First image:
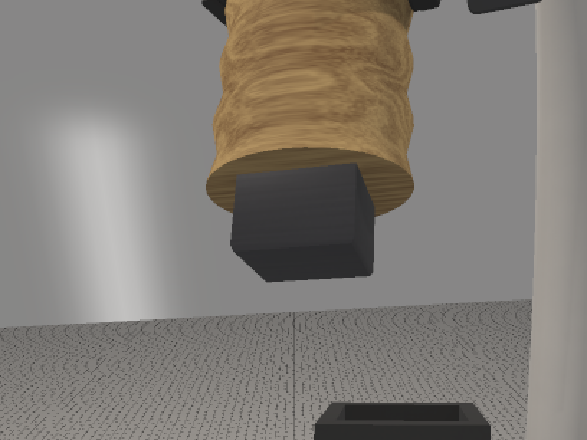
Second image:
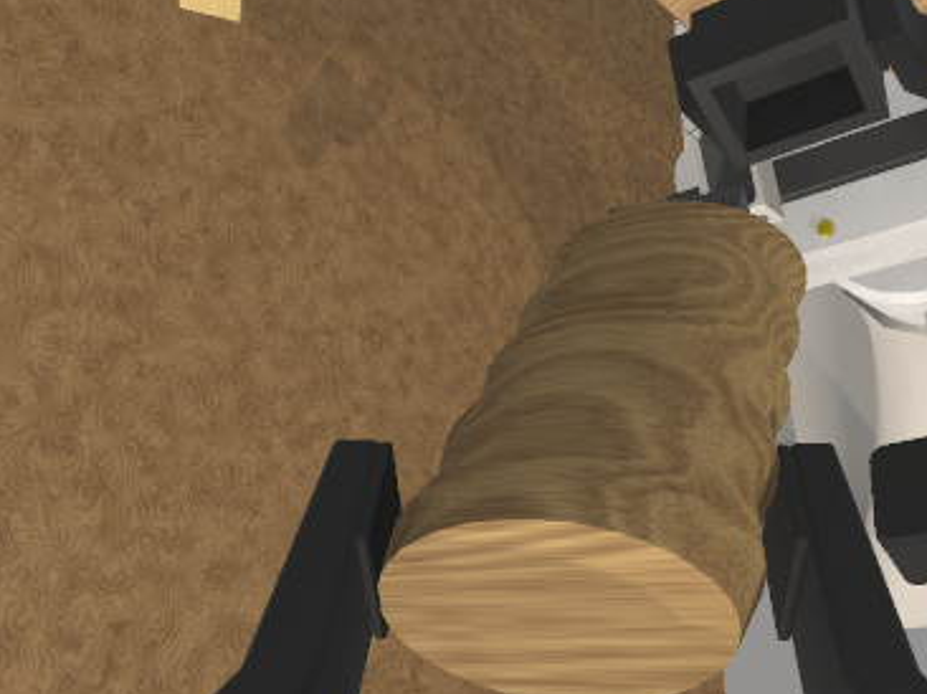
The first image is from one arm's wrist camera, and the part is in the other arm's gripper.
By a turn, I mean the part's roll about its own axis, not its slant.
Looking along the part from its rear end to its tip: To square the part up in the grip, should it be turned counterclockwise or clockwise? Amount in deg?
clockwise, 19 degrees

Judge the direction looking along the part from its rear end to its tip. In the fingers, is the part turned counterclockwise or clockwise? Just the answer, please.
counterclockwise
